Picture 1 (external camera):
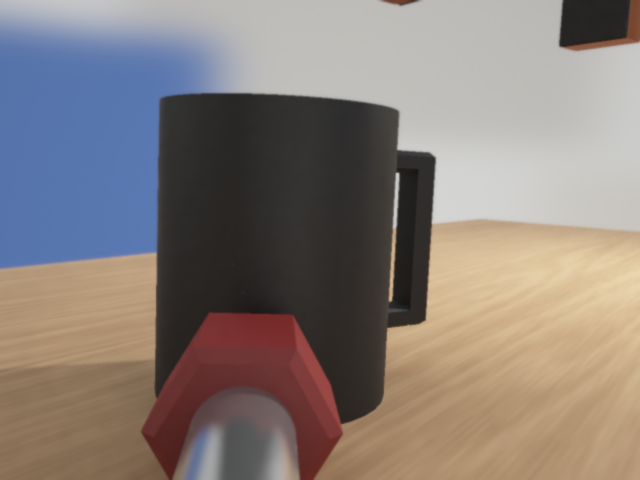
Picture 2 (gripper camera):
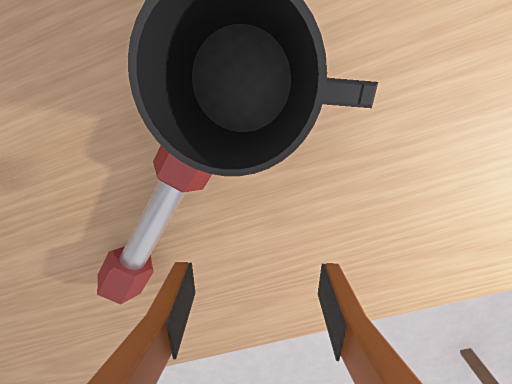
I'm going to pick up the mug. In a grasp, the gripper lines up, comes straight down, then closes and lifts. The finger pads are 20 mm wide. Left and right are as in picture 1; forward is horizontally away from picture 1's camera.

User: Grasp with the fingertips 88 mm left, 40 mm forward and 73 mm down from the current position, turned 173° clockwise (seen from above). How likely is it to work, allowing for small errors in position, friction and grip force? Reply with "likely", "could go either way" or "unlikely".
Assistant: likely
